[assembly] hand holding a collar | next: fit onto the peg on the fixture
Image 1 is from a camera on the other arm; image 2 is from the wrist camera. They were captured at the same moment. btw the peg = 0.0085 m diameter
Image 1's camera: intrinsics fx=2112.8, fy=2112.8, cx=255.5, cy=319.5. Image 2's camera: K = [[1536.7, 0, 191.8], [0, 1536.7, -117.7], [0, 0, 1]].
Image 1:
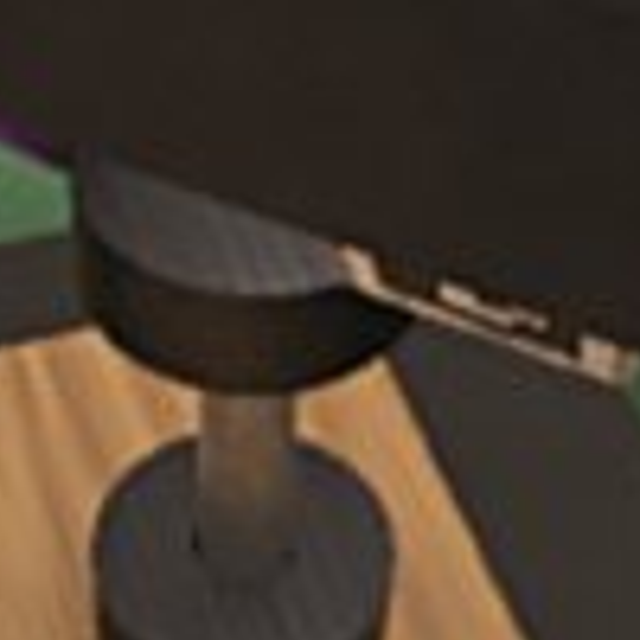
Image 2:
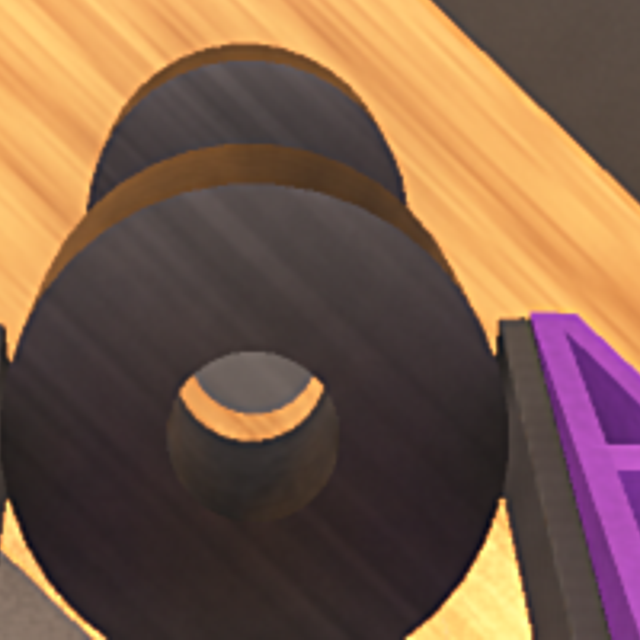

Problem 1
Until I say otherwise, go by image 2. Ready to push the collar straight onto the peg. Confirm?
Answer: Yes. It's lined up and straight, so slide it straight on.
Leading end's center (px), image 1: [251, 262]
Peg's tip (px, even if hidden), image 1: [252, 296]
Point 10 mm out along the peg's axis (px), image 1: [255, 208]
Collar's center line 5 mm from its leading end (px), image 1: [253, 218]
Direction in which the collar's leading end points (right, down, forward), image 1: [-0.03, 0.67, 0.74]
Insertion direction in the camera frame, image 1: [-0.03, 0.67, 0.75]
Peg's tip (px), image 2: [253, 349]
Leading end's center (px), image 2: [250, 365]
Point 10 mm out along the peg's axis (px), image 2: [256, 406]
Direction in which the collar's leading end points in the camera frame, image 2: [0.02, -0.03, 1.00]
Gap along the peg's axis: 3.6 mm
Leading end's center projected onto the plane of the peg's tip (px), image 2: [249, 346]
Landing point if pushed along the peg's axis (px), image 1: [250, 293]
